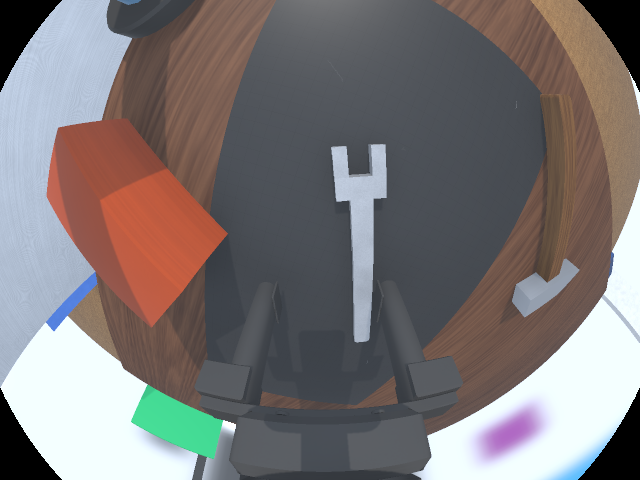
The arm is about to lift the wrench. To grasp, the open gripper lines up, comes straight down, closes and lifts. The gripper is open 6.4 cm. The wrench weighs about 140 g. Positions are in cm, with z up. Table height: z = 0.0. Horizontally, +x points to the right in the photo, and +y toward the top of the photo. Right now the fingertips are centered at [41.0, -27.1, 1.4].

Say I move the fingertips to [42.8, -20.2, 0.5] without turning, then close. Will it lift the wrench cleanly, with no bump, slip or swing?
Yes
